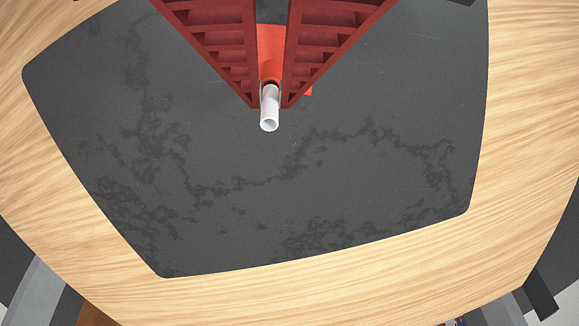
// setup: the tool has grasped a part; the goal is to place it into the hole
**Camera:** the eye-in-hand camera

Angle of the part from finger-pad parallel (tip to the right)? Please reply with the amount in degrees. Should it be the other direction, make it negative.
+1
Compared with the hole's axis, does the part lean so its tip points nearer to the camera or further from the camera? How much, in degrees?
12° nearer
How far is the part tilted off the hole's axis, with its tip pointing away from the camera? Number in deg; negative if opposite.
-12
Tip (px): (270, 90)
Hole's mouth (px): (270, 88)
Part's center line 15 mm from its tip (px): (269, 106)
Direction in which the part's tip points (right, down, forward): [-0.03, -0.72, 0.69]
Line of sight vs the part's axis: 32°
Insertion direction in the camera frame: [-0.06, -0.56, 0.83]
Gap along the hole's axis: 1 mm
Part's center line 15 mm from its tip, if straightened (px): (270, 100)
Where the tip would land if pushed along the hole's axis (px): (270, 90)
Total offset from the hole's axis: 1 mm
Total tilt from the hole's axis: 12°
